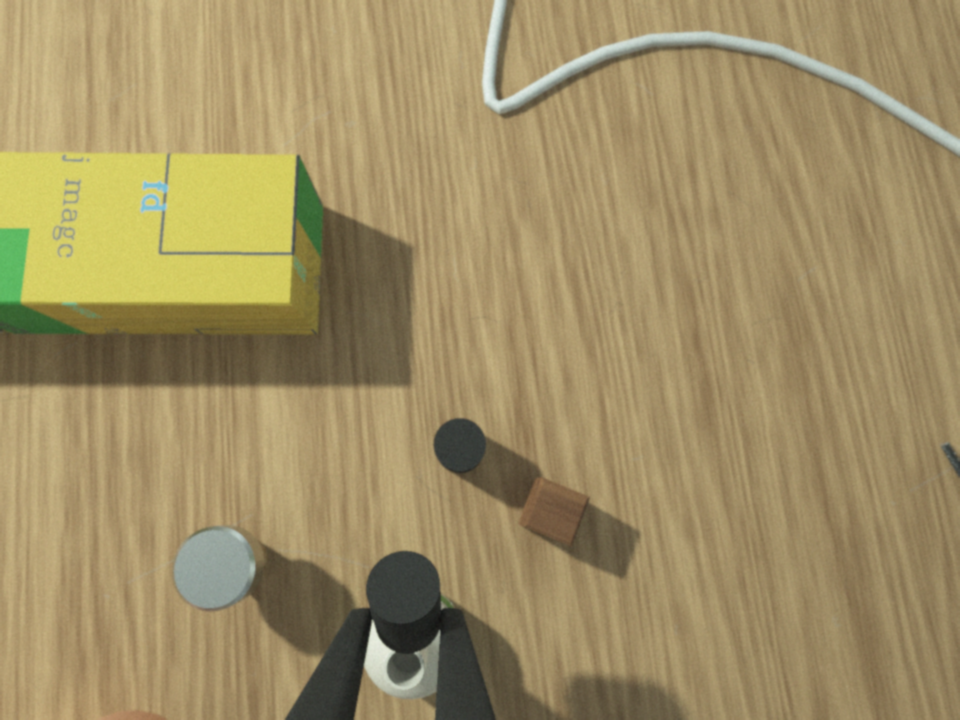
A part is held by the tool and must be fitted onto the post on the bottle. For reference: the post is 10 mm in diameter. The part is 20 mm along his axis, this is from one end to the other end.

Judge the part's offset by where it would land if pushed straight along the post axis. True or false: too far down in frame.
False
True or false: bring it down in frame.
True
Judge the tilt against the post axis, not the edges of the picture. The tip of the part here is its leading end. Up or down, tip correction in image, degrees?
Up 28°
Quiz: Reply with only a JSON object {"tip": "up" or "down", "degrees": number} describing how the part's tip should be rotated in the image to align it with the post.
{"tip": "up", "degrees": 28}
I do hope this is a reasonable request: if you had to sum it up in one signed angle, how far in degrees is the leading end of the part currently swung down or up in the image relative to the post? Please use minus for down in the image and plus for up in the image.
-28°
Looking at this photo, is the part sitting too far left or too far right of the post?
It's sitting too far right.
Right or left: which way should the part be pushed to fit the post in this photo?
It should be pushed to the left.
